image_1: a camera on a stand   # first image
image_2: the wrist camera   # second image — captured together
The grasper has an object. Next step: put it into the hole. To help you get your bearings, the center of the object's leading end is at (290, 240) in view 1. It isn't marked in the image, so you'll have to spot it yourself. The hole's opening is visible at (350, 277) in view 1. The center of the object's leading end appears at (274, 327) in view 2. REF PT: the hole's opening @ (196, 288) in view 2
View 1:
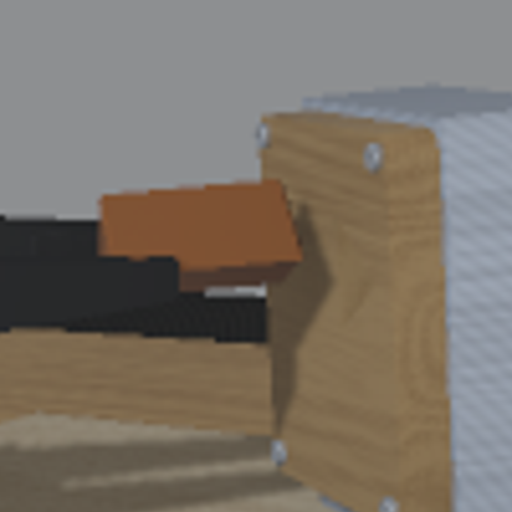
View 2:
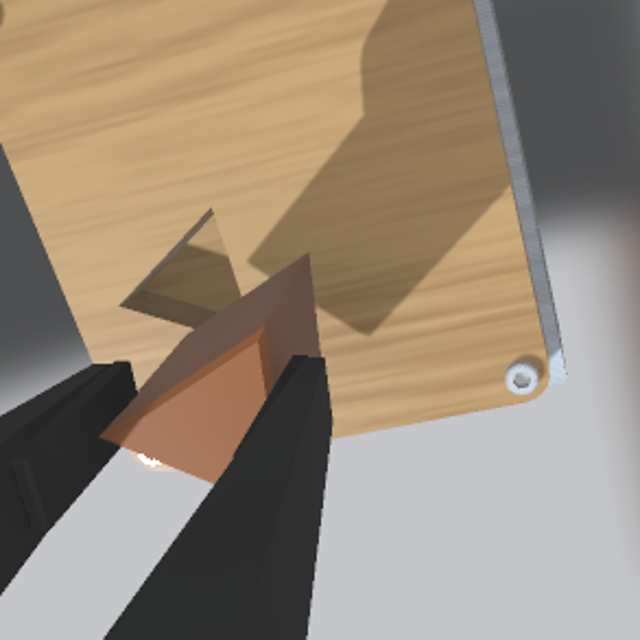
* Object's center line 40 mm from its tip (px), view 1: (127, 255)
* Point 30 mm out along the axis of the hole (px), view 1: (229, 290)
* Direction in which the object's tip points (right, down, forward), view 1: [1.00, -0.09, 0.01]
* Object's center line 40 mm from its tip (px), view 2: (226, 415)
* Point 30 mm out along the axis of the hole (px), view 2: (128, 342)
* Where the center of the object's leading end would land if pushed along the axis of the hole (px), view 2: (287, 312)
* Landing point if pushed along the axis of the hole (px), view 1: (325, 236)

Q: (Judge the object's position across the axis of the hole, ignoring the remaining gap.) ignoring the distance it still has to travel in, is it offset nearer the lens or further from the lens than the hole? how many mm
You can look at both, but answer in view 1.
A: further from the lens, 14.4 mm

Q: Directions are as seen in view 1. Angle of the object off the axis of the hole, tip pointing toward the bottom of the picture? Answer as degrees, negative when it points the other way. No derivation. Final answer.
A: 1

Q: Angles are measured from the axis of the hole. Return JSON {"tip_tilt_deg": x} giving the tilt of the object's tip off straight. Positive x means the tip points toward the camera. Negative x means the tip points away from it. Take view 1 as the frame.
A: {"tip_tilt_deg": 6}

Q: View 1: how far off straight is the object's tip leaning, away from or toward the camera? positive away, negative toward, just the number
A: -6°

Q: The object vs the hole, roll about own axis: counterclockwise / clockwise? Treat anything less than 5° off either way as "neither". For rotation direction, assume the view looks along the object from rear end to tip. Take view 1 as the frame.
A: Clockwise

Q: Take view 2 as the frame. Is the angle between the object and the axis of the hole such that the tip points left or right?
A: Left

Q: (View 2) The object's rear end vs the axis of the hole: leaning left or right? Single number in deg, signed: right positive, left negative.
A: 6
